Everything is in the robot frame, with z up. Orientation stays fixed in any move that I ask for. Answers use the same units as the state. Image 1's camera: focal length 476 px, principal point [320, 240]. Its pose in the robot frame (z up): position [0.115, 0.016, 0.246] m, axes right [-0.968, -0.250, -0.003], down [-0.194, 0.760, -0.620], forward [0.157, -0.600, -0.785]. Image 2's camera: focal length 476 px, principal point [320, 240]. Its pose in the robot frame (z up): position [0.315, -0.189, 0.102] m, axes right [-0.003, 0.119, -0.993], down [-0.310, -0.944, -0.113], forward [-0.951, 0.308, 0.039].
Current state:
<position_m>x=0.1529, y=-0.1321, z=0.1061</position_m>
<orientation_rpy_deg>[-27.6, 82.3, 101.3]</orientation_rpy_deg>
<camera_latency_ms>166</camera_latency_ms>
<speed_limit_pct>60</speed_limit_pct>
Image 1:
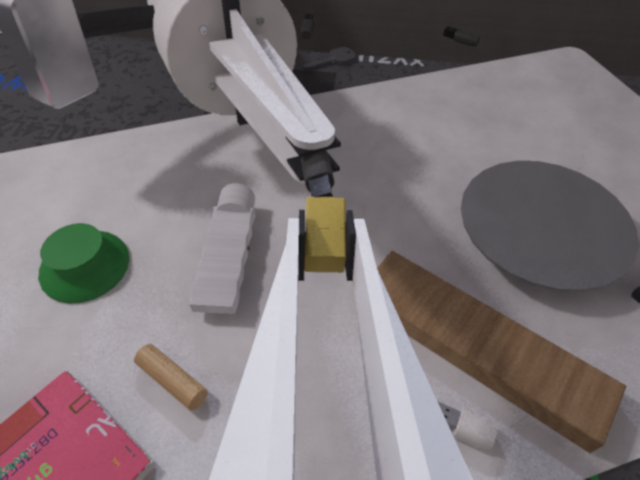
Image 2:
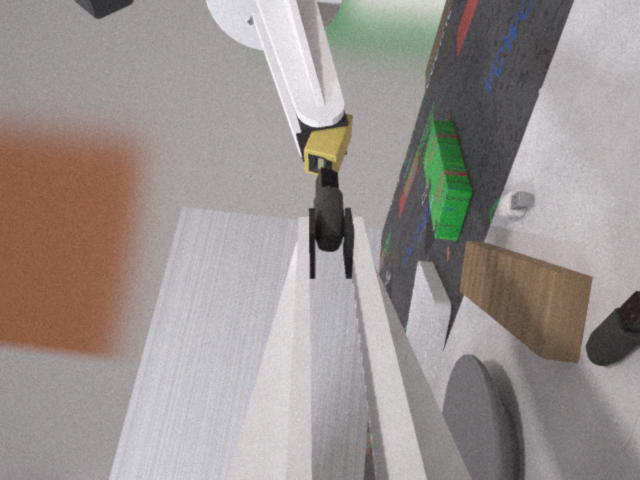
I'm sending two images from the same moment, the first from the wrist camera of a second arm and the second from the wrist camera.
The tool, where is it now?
x=0.1529, y=-0.1321, z=0.1061
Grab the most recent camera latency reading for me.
166 ms
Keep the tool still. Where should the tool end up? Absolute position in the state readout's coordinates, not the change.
x=0.1529, y=-0.1321, z=0.1061
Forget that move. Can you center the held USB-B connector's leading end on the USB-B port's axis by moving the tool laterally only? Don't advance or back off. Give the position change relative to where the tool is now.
x=-0.0007, y=0.0006, z=0.0042
